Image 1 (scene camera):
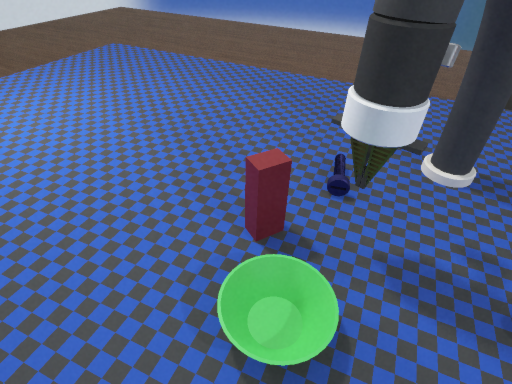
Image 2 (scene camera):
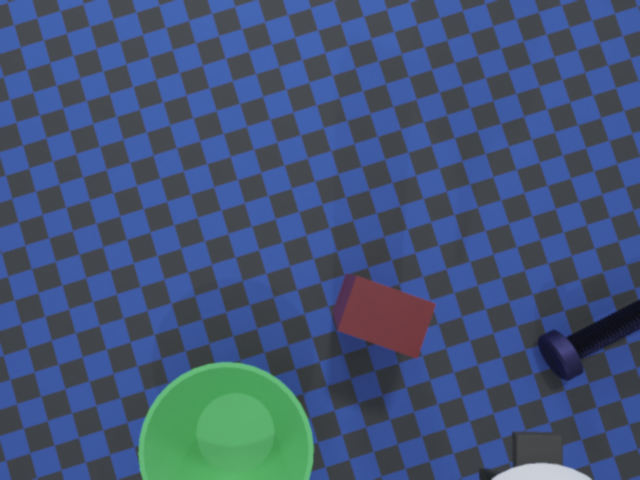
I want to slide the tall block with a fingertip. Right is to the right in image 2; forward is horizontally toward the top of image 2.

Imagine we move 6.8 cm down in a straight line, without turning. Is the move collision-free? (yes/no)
yes
